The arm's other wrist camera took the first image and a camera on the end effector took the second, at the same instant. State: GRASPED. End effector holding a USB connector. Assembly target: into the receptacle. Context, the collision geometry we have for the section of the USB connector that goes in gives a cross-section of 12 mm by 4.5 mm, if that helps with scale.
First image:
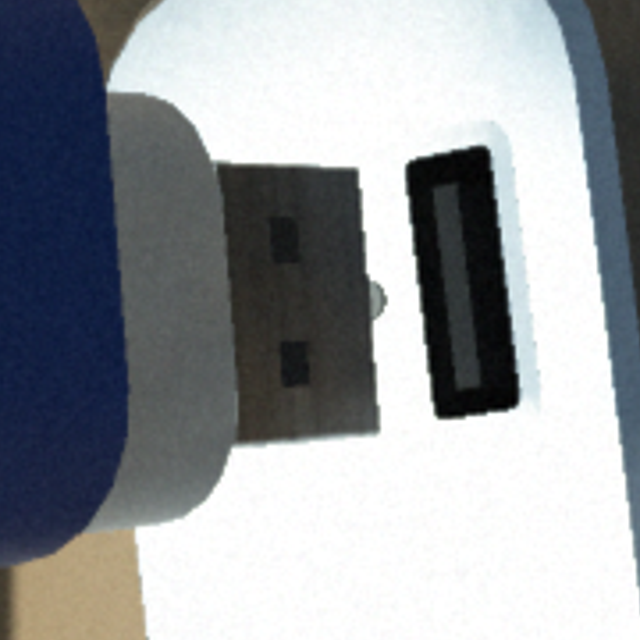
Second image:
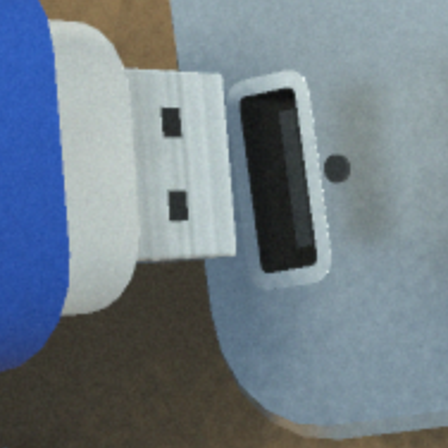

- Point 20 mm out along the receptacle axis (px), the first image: (173,279)
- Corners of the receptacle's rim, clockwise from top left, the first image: (402,160), (490,141), (523,409), (434,423)
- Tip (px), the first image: (334,305)
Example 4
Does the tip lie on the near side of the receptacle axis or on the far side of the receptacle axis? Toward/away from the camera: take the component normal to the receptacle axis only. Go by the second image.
Near side
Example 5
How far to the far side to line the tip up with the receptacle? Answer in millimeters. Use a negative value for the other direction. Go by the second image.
1
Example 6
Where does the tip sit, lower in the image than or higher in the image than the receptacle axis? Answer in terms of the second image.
Higher
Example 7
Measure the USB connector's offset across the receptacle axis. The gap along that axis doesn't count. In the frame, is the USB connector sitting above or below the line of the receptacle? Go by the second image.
Above
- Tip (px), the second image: (204,167)
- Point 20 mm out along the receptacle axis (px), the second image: (72,187)
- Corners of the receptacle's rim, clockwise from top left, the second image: (238,97), (294,85), (319,264), (262,274)
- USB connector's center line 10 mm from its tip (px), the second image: (100,167)
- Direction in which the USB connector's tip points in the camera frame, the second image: [0.44, 0.00, 0.90]
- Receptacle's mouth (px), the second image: (278,180)
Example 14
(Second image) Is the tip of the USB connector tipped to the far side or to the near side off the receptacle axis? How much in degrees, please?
1° to the far side
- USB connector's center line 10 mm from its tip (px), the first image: (178,308)
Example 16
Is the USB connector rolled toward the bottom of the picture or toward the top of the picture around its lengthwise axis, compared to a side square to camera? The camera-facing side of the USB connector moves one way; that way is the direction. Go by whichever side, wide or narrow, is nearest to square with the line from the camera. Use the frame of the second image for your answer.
Up
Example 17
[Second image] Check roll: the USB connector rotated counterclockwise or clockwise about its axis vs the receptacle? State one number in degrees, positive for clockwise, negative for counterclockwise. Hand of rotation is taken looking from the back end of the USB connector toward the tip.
3
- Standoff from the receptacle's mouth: 9 mm
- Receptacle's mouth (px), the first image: (462,283)
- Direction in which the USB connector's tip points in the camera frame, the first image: [0.44, 0.00, 0.90]
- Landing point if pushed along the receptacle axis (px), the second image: (286,165)
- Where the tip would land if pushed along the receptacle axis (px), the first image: (449,305)
